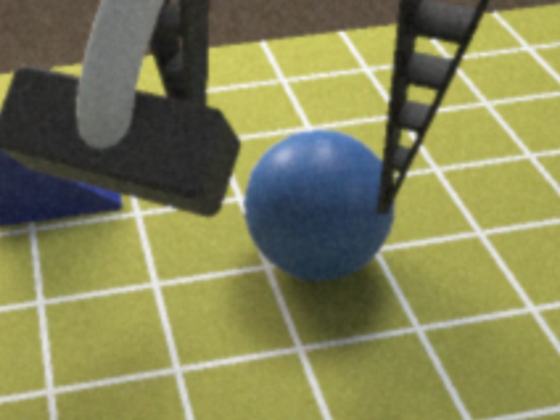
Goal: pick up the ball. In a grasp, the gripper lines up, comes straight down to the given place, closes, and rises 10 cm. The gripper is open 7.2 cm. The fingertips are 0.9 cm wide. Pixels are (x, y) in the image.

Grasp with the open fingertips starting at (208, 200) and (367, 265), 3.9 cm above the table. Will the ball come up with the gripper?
No.
